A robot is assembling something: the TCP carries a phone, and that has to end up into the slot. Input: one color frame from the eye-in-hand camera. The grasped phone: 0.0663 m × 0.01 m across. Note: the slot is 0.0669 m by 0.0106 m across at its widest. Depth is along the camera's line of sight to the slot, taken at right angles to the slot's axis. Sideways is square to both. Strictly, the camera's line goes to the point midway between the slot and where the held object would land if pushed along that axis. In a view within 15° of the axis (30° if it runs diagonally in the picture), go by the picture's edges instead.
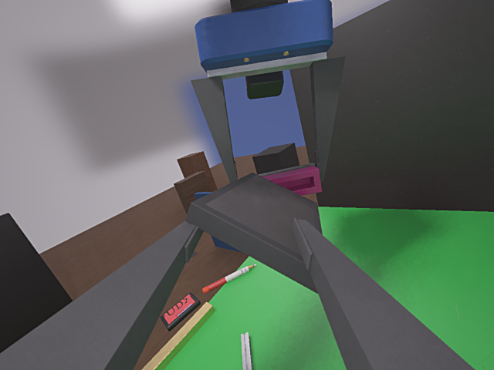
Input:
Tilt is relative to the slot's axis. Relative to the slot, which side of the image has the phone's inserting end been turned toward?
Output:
Right
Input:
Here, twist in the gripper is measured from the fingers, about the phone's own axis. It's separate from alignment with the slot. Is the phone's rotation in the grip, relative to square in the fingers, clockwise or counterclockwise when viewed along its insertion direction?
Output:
Clockwise
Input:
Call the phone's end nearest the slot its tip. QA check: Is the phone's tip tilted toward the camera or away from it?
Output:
The tip is tilted 9.5° away from the camera.
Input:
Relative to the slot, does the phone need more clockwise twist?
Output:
No.
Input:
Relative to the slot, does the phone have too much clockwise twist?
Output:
Yes.
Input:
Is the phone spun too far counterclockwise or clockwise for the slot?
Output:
Clockwise
